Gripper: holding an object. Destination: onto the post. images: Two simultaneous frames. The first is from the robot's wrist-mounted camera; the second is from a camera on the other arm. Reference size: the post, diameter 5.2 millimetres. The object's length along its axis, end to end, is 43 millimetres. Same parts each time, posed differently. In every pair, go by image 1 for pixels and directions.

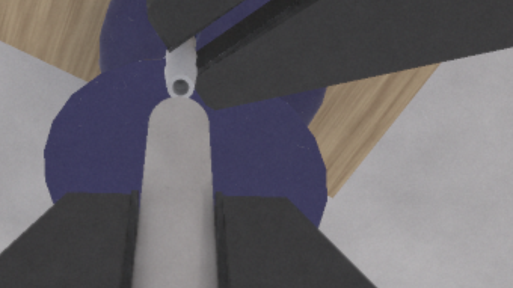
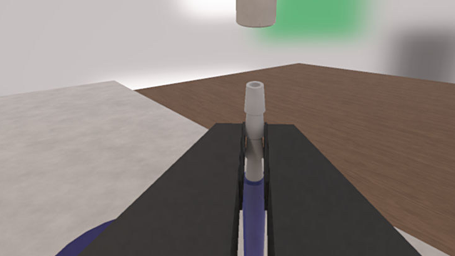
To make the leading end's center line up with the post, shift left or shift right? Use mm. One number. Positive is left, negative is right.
-0.2
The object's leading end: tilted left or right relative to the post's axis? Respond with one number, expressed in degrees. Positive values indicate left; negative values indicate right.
0

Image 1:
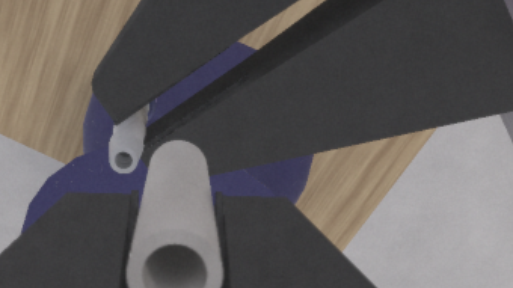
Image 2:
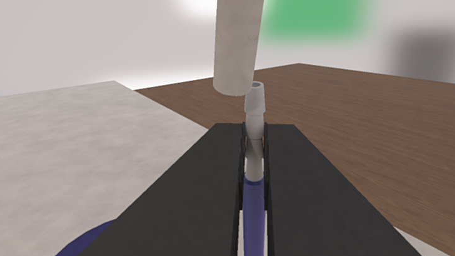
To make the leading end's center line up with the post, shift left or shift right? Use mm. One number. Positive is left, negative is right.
7.9
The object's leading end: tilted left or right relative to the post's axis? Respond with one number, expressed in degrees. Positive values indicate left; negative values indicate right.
-1

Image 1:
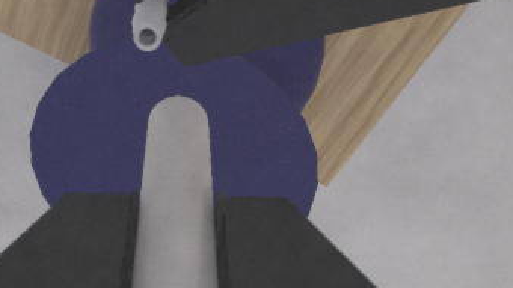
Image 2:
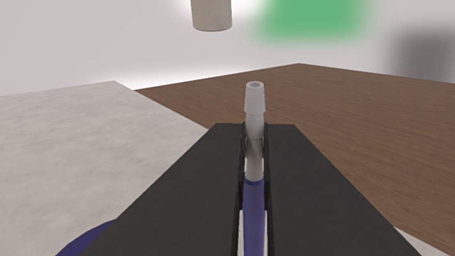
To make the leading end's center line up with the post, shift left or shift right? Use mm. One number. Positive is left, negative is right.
5.2
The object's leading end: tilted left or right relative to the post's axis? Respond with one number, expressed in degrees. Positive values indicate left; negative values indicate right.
0

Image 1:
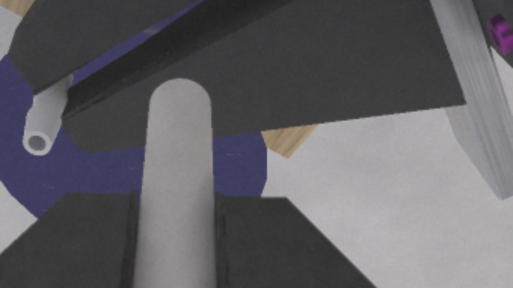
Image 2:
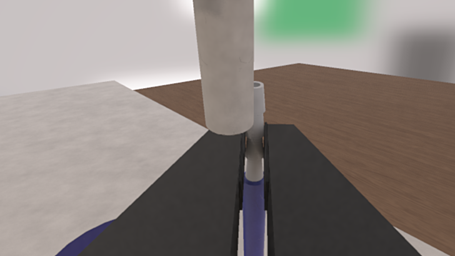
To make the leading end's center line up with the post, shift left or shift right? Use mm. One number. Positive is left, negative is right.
18.4
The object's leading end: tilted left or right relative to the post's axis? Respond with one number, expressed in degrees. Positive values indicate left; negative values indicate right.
0
